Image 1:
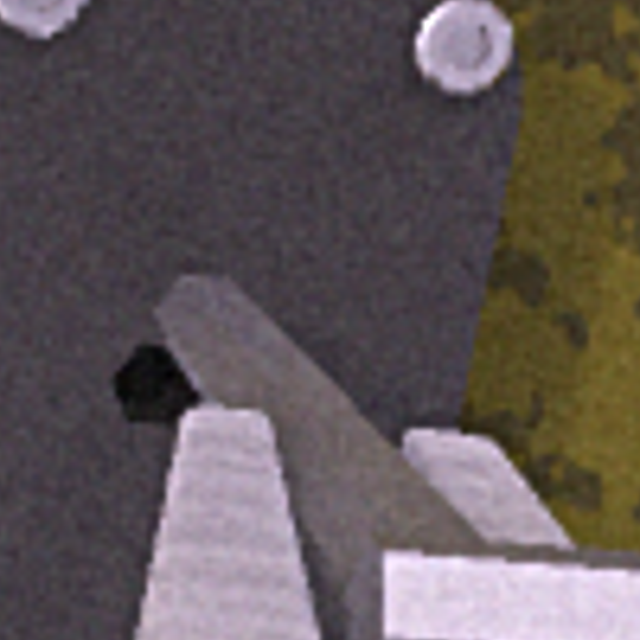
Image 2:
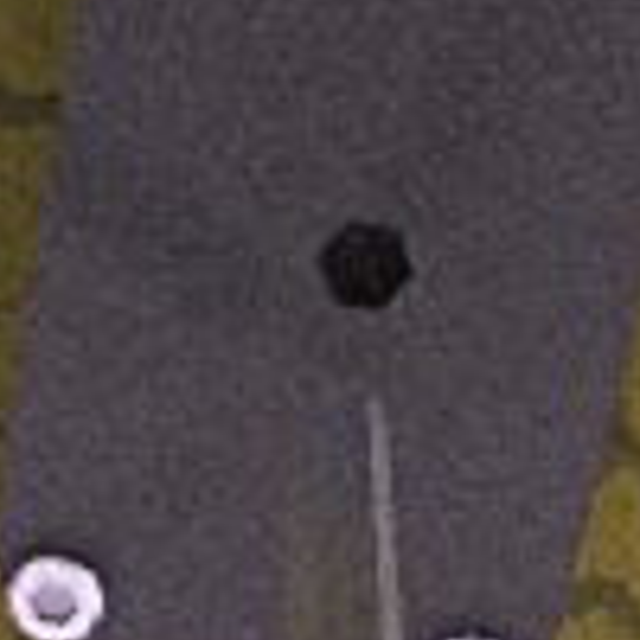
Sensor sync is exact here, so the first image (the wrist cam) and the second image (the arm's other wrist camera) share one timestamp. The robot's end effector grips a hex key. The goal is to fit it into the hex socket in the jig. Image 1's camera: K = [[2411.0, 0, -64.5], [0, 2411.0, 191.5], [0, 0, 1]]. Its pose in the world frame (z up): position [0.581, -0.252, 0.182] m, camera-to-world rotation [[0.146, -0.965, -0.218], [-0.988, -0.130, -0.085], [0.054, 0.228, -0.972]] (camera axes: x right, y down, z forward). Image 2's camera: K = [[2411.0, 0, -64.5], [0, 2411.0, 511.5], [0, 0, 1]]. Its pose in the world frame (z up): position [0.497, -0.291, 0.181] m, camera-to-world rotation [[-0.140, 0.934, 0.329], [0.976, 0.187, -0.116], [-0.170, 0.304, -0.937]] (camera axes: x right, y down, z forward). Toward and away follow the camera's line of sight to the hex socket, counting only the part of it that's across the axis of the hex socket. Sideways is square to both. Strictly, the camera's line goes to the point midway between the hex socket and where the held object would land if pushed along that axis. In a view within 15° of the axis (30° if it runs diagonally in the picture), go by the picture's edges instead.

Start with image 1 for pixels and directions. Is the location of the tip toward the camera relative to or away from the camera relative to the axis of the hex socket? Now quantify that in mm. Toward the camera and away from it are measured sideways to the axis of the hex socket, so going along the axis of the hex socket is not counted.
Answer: Toward, 6 mm
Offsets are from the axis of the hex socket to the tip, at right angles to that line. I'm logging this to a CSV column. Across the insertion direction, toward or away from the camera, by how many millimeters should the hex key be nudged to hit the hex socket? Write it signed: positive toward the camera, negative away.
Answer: -6
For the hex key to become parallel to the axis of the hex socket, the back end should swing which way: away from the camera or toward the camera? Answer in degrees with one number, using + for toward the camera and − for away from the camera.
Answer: -7
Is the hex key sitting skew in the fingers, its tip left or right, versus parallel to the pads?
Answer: Left
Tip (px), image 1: [200, 316]
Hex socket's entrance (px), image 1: [157, 385]
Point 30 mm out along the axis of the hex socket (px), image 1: [227, 537]
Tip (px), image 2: [336, 413]
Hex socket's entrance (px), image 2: [364, 265]
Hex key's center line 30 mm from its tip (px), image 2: [341, 620]
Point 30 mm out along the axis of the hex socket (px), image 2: [362, 375]
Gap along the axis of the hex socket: 10 mm
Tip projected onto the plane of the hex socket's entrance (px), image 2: [338, 377]
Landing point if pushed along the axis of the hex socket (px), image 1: [178, 279]
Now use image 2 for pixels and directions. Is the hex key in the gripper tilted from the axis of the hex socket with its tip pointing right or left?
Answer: Left
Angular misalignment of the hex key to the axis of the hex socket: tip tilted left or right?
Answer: Left
